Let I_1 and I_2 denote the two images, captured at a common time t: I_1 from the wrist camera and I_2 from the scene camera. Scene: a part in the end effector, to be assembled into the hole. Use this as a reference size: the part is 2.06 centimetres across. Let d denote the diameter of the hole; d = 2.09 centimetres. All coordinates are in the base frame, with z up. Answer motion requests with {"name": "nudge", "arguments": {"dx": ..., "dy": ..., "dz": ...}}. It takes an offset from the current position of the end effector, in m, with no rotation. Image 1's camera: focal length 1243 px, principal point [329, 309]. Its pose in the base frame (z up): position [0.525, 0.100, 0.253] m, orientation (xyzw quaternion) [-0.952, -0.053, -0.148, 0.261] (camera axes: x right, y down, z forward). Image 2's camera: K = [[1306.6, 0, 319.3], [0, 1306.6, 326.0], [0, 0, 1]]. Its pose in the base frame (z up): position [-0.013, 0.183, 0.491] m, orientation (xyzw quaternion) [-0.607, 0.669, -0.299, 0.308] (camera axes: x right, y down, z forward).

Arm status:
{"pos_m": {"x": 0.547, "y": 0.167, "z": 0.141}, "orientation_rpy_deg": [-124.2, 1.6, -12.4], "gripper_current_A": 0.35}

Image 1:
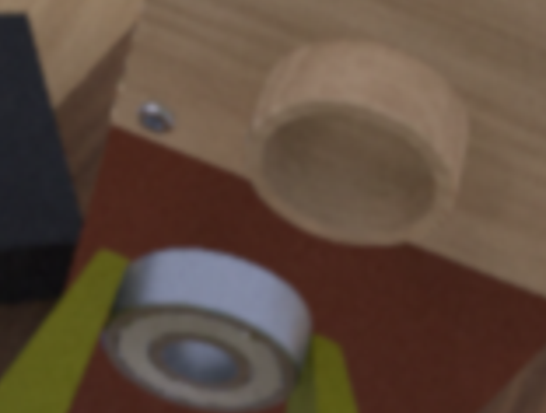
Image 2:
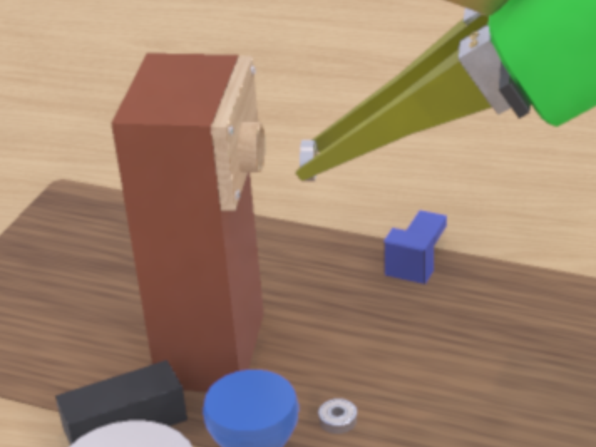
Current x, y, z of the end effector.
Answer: {"x": 0.547, "y": 0.167, "z": 0.141}
